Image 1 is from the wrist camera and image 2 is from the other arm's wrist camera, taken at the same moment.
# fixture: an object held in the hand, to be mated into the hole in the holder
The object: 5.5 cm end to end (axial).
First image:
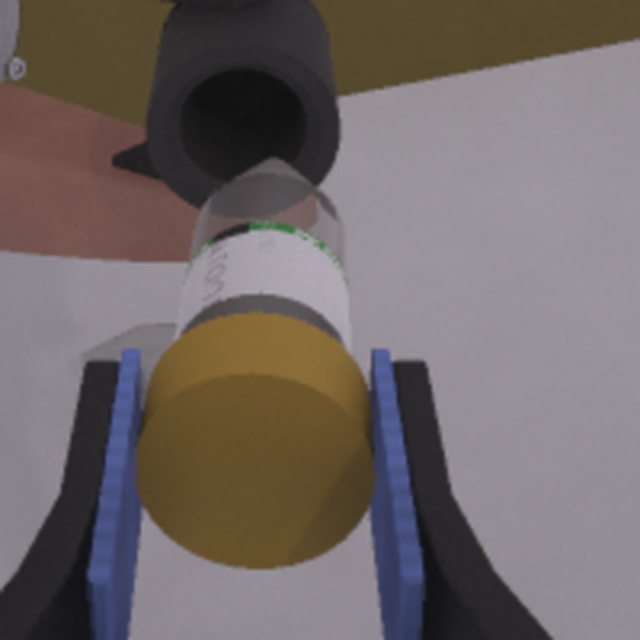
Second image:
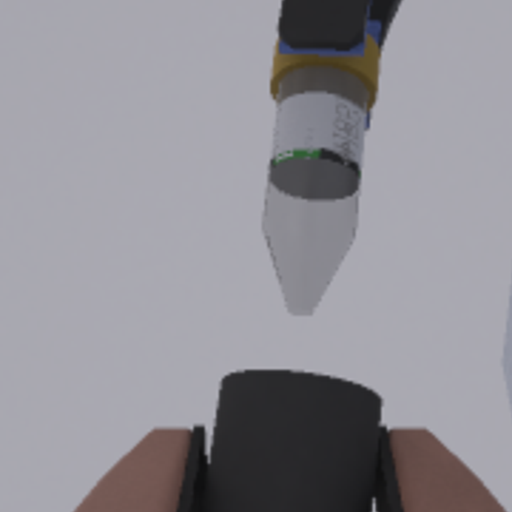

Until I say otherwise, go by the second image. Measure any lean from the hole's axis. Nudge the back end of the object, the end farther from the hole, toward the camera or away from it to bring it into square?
Away from it
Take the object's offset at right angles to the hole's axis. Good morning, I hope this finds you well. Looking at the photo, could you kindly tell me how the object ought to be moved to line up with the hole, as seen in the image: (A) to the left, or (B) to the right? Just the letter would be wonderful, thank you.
B
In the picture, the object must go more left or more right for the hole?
More right
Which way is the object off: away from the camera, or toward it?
away
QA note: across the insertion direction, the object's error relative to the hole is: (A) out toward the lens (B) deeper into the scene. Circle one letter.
B
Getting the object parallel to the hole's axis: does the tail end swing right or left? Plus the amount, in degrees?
Right, 1.3°
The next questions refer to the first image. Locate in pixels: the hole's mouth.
[243, 133]
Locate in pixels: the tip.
[274, 173]
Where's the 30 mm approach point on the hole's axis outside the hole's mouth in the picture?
[240, 249]
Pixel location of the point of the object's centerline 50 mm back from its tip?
[256, 433]
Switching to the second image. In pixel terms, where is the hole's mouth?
[301, 392]
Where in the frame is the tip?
[300, 312]
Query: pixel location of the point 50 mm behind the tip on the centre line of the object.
[324, 78]
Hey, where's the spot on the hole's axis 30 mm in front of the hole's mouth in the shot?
[320, 237]
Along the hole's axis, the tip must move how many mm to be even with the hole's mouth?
16.4 mm
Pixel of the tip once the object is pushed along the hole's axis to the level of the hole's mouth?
[289, 397]
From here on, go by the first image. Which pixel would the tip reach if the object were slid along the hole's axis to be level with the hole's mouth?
[272, 116]
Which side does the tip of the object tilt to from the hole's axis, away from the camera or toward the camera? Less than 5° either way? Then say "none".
none
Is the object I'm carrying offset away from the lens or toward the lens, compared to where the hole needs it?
It's offset toward the lens.
